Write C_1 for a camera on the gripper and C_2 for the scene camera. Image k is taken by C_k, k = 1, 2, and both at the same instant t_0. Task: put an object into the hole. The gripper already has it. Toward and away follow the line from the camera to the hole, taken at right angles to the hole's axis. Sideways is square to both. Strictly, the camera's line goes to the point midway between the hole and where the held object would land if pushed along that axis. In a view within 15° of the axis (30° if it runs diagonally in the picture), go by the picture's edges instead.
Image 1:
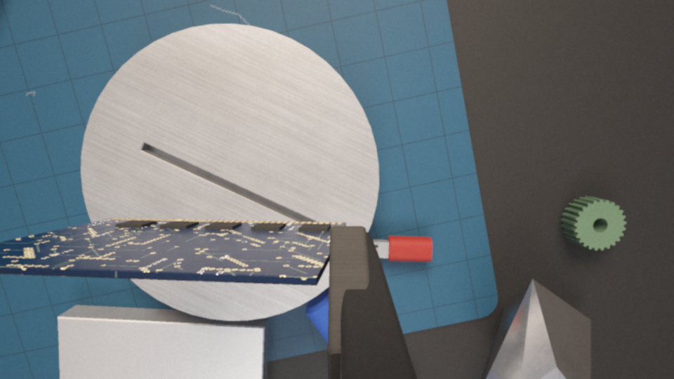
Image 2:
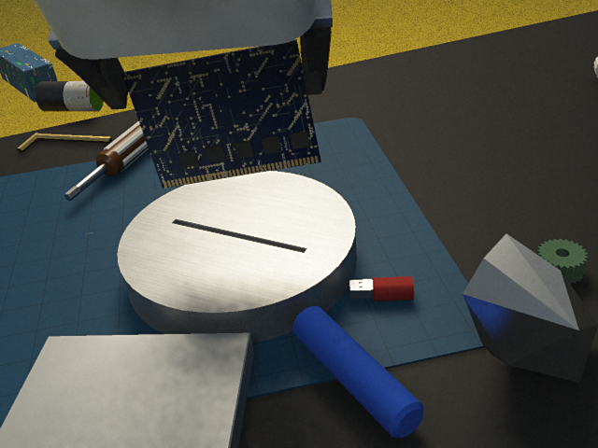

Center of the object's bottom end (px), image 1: (225, 222)
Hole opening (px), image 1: (230, 187)
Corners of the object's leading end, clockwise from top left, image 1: (117, 218), (340, 222), (340, 227), (117, 222)
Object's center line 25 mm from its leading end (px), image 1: (191, 236)
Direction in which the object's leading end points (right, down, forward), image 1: [0.11, -0.07, 0.99]
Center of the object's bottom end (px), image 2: (240, 175)
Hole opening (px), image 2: (236, 235)
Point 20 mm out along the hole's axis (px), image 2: (231, 204)
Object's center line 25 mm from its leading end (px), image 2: (228, 130)
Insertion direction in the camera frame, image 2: [0.08, 0.81, 0.58]
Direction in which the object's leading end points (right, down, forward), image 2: [0.19, 0.83, 0.53]
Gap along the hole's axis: 42.1 mm
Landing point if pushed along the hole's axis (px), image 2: (251, 241)
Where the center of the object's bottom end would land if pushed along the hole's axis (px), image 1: (251, 203)
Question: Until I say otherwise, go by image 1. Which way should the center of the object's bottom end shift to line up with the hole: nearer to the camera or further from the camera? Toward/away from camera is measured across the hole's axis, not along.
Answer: Further
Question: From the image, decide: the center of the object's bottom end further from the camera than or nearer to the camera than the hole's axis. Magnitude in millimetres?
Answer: Nearer, 4.4 mm
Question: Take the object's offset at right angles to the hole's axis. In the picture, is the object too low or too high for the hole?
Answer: It's too low in the picture.
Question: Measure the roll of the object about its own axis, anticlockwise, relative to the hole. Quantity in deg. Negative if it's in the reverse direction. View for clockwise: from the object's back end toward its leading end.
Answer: +25.1
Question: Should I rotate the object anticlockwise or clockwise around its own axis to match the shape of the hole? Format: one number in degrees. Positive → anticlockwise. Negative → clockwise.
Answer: -25.1
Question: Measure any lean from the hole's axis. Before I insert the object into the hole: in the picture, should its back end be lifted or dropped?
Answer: Dropped
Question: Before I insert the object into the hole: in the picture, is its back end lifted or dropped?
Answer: Lifted
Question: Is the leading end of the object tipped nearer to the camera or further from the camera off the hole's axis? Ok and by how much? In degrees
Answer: Nearer, 3.9°
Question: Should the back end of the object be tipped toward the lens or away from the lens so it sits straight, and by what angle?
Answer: Toward the lens, 3.9°
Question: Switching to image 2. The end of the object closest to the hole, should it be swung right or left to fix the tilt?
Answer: It should be swung left.
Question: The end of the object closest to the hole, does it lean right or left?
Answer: It leans right.
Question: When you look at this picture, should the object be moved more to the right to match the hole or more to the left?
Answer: left
